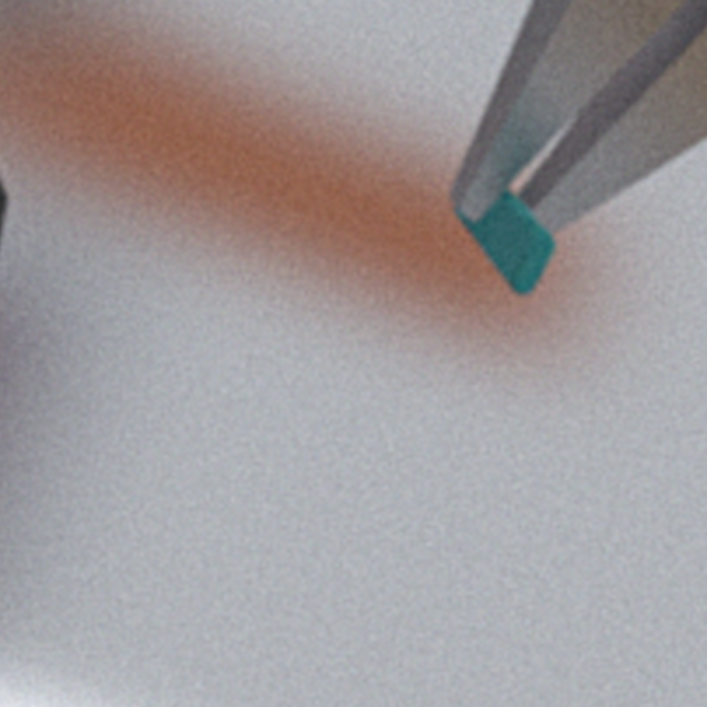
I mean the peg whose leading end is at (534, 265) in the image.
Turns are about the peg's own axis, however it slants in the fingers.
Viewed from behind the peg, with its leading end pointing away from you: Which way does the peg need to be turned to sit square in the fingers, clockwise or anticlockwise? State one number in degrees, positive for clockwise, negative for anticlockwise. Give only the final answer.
-15
